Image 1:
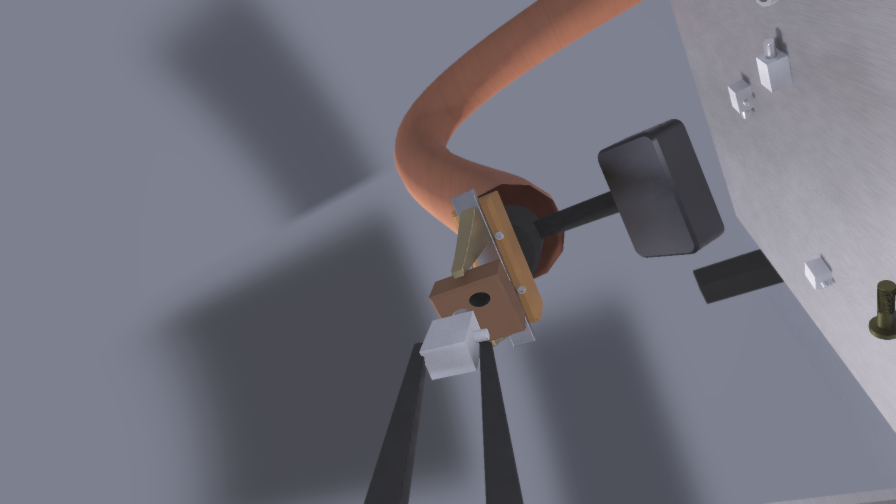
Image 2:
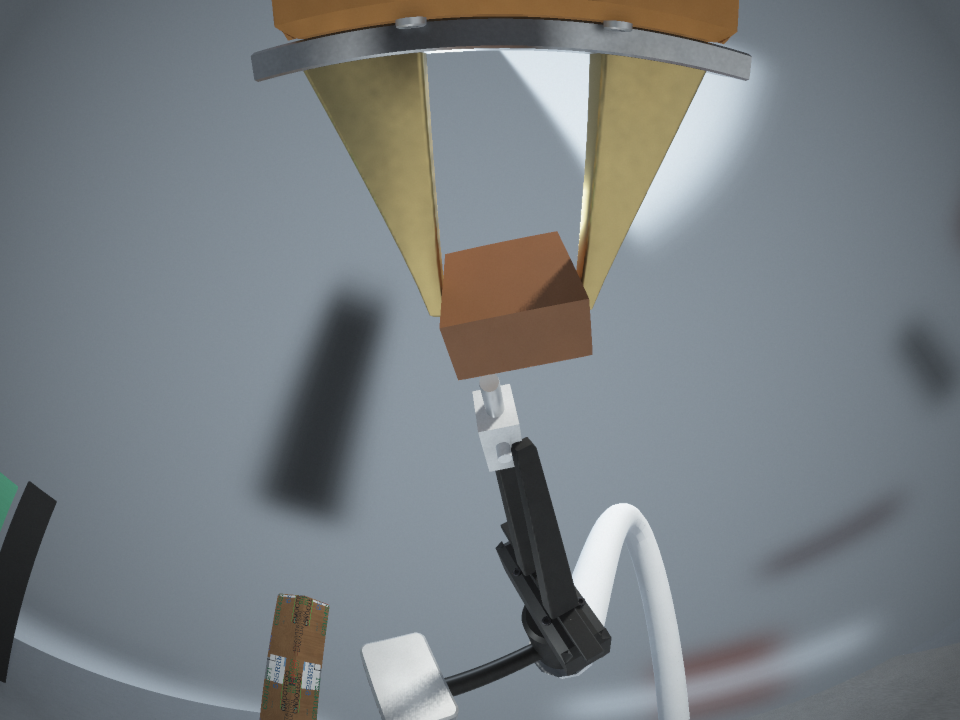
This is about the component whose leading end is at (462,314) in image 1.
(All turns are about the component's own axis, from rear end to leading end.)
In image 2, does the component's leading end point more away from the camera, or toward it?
Toward
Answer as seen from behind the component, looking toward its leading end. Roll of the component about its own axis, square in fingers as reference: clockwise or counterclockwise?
Counterclockwise
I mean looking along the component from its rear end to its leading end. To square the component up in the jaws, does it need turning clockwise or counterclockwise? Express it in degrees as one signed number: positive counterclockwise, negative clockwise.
-18
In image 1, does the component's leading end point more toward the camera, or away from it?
Away
